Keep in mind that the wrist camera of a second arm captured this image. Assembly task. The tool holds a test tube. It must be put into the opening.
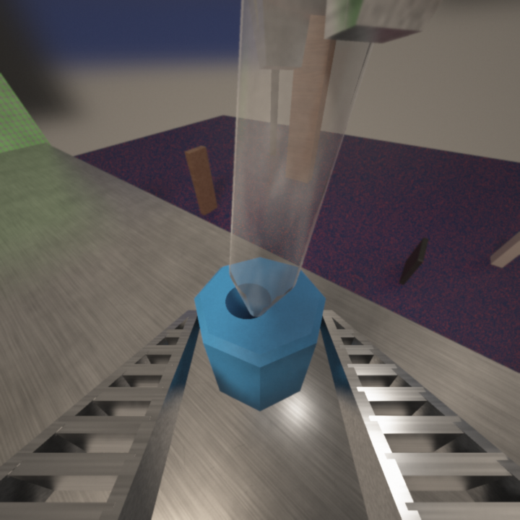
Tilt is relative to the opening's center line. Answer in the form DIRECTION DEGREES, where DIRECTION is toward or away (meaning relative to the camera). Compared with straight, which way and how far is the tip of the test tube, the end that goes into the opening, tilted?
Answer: toward 2

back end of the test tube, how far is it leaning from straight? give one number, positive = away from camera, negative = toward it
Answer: +2°

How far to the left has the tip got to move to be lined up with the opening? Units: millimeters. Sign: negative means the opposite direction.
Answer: 2.5

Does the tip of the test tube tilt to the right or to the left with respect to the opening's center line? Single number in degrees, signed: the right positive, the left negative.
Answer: -7

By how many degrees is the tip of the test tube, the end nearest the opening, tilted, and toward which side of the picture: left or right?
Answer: 7° to the left

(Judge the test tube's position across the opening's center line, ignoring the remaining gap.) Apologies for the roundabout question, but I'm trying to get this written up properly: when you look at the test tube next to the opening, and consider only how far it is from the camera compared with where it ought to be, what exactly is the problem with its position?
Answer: It's too close to the camera
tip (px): [256, 310]
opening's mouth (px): [248, 299]
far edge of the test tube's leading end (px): [255, 305]
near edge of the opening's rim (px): [248, 319]
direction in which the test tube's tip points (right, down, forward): [-0.13, 0.79, 0.60]
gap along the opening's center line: 11.3 mm
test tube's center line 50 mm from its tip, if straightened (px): [251, 73]
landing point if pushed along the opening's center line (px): [256, 332]
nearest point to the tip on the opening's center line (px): [247, 278]
